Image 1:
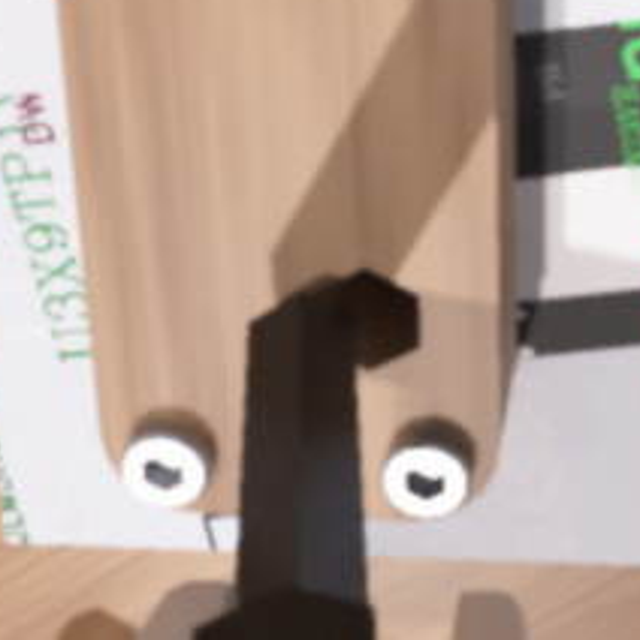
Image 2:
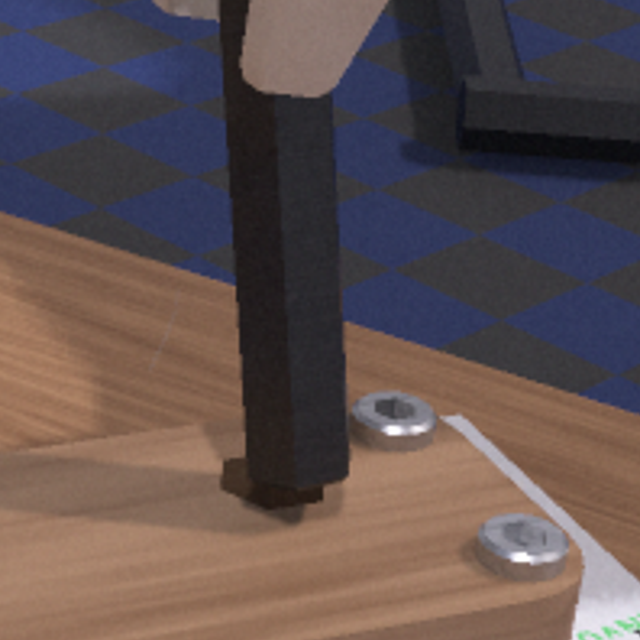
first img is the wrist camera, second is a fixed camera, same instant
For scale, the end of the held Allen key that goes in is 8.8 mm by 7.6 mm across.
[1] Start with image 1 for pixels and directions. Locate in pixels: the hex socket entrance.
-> (367, 320)

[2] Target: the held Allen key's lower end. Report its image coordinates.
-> (302, 340)

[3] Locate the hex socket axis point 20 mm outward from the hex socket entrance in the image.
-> (309, 501)

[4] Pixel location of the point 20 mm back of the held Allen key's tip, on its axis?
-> (302, 509)

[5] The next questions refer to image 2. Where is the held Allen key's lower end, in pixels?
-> (299, 474)

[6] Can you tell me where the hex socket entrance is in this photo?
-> (272, 480)

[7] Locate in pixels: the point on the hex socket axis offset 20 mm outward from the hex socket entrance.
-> (299, 248)

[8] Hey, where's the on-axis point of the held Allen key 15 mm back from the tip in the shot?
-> (289, 285)

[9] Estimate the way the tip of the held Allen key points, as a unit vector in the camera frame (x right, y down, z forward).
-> [0.08, 0.95, 0.30]

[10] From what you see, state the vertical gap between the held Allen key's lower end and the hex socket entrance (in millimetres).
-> 2.9 mm

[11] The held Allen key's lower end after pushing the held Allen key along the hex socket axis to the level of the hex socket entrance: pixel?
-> (295, 507)

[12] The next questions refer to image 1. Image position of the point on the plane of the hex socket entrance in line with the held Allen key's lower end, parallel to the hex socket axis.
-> (311, 316)

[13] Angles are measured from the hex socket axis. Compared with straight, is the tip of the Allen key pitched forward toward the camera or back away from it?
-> The tip is pitched back away from the camera.

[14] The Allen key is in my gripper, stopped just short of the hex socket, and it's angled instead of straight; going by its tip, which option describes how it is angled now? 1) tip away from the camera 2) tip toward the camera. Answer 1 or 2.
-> 1

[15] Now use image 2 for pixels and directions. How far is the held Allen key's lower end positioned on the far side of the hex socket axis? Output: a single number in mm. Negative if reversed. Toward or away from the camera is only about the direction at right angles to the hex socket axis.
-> -3.7

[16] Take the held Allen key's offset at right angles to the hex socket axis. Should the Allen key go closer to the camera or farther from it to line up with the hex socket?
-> Farther
